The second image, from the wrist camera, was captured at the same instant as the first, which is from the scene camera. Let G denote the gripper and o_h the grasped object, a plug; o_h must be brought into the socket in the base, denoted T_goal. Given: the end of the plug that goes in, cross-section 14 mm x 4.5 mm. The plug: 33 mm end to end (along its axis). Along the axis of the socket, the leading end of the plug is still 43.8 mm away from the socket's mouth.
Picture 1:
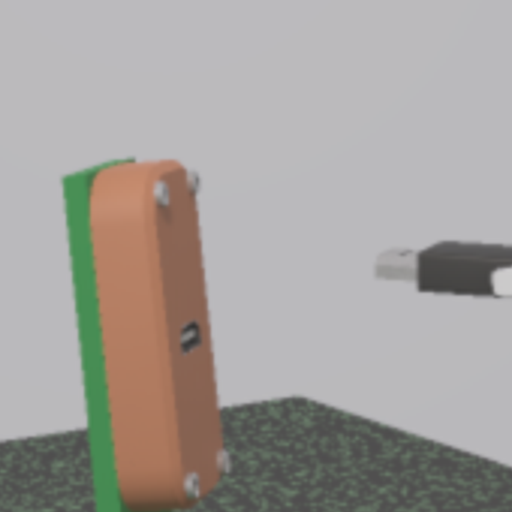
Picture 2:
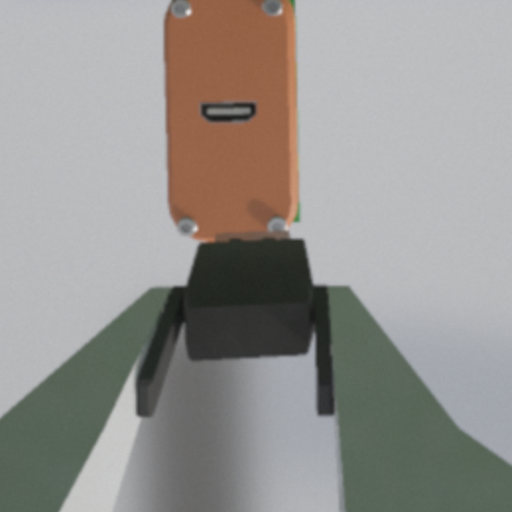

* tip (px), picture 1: (384, 262)
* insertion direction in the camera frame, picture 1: [-0.96, 0.11, 0.27]
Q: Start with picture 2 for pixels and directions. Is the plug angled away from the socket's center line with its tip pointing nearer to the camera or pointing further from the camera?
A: further
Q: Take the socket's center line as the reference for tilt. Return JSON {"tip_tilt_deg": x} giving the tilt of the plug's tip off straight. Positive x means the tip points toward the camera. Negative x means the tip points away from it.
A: {"tip_tilt_deg": -9}
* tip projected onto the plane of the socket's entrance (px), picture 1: (170, 278)
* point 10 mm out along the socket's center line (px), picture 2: (223, 123)
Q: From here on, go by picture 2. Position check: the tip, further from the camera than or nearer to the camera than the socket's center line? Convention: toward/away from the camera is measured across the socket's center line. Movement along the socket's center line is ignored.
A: further
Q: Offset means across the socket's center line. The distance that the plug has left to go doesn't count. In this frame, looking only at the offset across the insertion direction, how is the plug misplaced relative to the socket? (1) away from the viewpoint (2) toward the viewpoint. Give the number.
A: 1
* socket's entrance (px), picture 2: (228, 112)
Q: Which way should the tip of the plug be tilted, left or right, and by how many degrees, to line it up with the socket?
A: Right, 2 degrees
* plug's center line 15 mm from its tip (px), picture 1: (458, 267)
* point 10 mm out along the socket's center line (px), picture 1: (238, 332)
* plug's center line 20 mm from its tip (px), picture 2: (250, 289)
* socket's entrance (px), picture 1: (190, 336)
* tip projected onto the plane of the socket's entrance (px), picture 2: (267, 160)
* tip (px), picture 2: (252, 243)
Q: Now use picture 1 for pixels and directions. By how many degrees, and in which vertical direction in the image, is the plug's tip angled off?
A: 8° up
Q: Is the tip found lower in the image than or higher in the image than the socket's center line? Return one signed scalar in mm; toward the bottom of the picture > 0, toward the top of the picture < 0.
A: -11.7
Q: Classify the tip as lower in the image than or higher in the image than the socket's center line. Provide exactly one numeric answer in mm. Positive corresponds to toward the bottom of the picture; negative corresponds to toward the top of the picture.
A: -11.7
